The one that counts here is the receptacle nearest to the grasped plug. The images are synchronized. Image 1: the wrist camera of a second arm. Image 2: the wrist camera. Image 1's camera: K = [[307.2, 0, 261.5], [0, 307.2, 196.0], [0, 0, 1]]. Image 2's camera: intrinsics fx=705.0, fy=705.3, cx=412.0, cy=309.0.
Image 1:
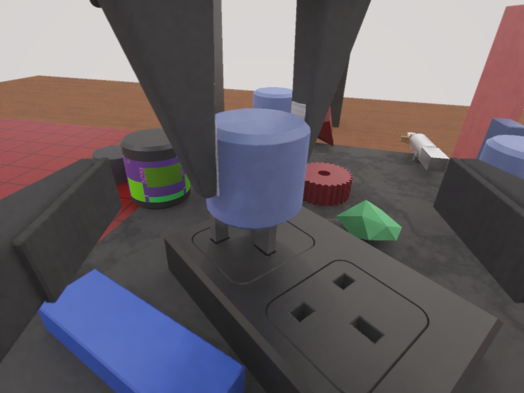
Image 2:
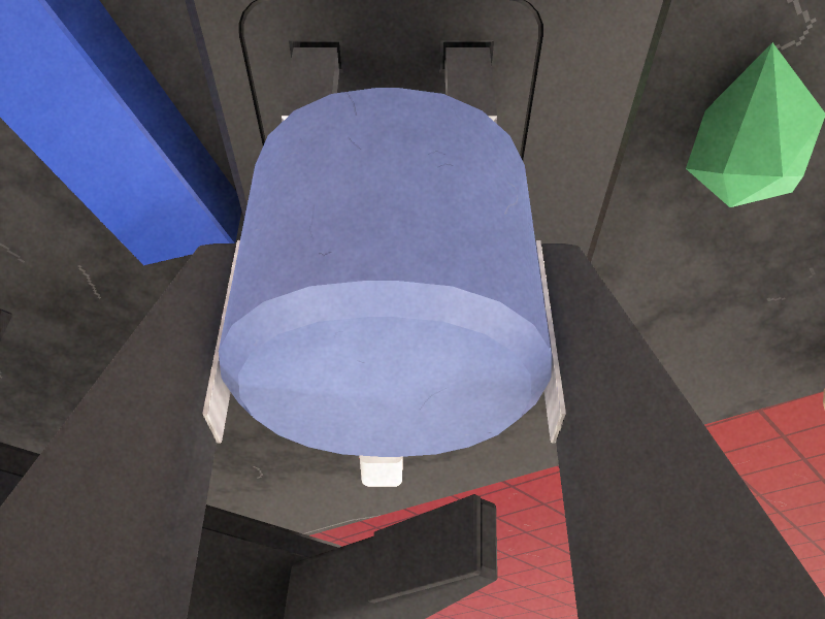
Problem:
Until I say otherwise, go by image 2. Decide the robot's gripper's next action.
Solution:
It's lined up and straight, so slide it straight in.
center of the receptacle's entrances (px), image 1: (253, 239)
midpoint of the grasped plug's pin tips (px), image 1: (253, 239)
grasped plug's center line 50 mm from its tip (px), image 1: (256, 124)
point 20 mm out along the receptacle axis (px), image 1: (254, 199)
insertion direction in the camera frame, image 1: [-0.03, 0.87, 0.49]
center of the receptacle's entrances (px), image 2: (393, 110)
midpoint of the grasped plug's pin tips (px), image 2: (393, 111)
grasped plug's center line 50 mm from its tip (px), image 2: (386, 384)
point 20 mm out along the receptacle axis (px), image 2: (390, 200)
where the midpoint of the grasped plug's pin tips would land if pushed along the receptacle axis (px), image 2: (393, 110)
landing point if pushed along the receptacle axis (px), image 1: (253, 239)
